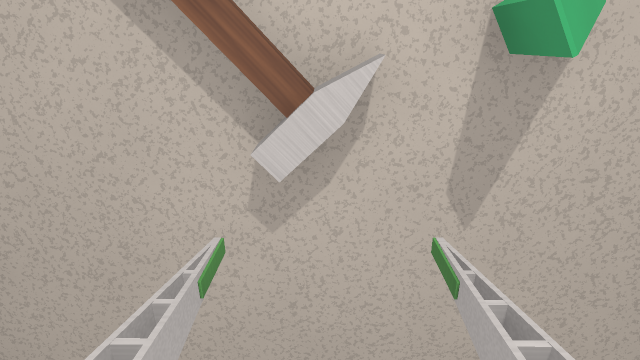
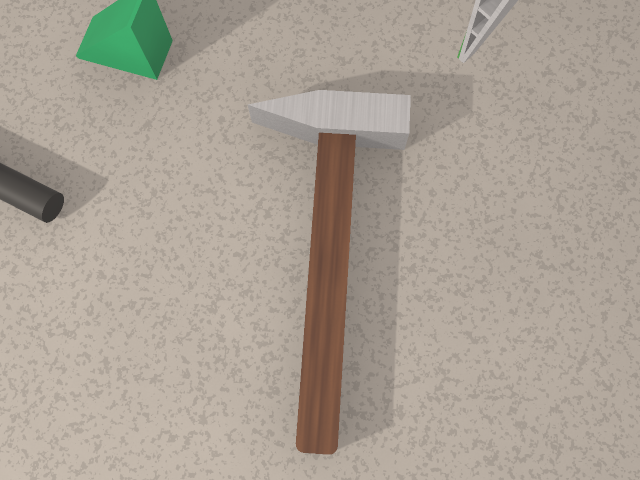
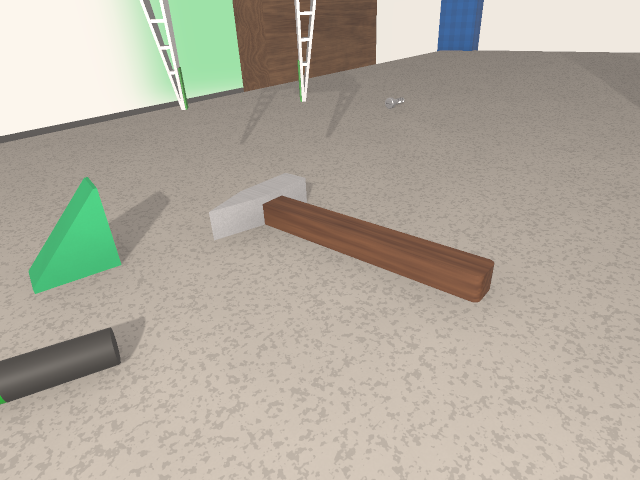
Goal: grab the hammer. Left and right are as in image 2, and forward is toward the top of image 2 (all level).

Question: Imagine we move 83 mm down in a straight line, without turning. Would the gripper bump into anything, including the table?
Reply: Yes
